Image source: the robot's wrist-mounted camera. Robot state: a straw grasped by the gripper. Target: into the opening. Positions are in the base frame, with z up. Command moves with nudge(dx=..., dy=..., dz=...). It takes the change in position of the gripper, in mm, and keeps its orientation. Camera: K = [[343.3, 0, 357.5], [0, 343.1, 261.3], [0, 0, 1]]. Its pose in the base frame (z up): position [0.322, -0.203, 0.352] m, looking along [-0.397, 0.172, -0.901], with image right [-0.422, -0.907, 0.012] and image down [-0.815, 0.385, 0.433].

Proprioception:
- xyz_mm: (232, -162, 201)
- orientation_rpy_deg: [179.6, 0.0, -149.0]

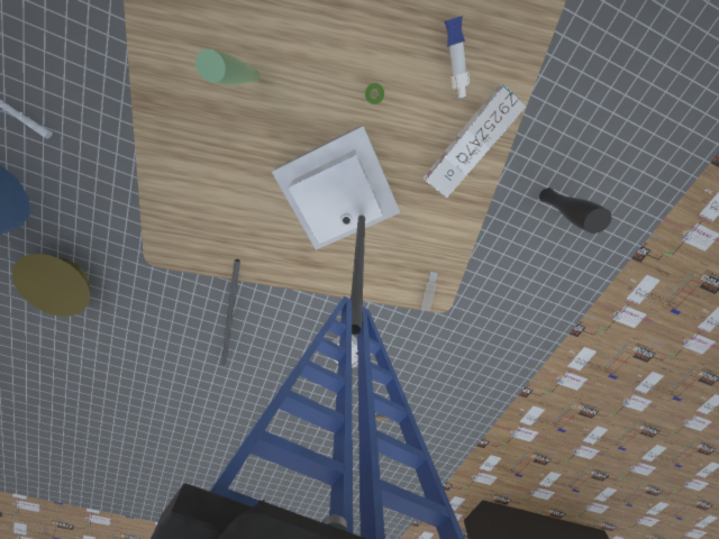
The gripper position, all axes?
(232, -162, 201)

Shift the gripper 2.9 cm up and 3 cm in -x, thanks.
nudge(dx=-30, dy=0, dz=29)

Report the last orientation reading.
[179.6, 0.0, -149.0]

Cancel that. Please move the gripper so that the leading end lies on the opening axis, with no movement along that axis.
nudge(dx=3, dy=13, dz=0)
